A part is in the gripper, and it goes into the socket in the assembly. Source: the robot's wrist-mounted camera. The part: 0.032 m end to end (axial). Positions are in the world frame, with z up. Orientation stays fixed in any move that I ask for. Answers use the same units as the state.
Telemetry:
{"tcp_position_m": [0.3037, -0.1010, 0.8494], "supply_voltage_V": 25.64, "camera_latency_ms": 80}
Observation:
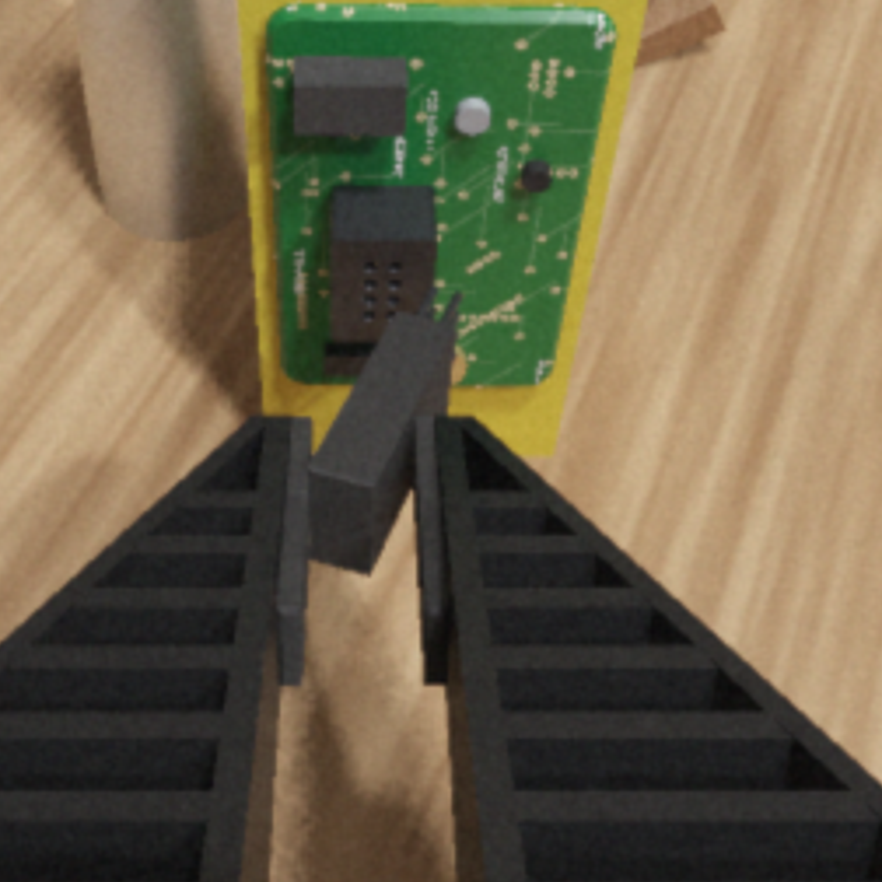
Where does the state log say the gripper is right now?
[0.3037, -0.1010, 0.8494]
